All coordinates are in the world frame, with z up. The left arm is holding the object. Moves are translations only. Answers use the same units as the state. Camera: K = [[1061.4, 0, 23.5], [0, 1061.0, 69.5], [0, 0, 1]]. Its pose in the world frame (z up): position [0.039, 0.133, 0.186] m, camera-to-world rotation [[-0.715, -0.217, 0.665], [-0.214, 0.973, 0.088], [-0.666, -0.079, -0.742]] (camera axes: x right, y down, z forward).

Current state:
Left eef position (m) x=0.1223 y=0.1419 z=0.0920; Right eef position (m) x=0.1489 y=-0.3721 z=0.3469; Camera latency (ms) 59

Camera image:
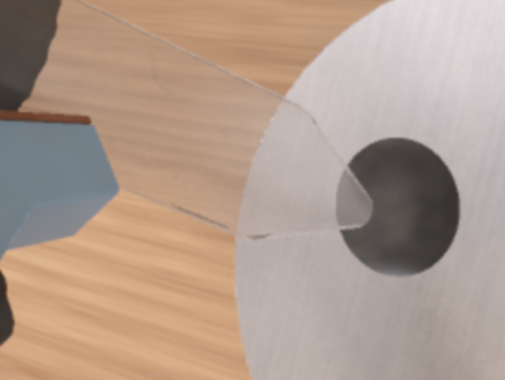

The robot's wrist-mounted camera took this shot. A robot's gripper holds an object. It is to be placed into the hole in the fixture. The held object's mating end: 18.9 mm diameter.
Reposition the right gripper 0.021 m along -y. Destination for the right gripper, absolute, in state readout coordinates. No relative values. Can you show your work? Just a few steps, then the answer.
Now at x=0.1489 y=-0.3721 z=0.3469
Move by x=0.0000 y=-0.0210 z=0.0000
x: 0.1489 + 0.0000 = 0.1489
y: -0.3721 - 0.0210 = -0.3931
z: 0.3469 + 0.0000 = 0.3469
Answer: x=0.1489 y=-0.3931 z=0.3469

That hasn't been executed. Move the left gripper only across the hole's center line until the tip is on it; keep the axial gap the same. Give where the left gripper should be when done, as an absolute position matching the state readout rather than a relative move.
x=0.1232 y=0.1412 z=0.0918
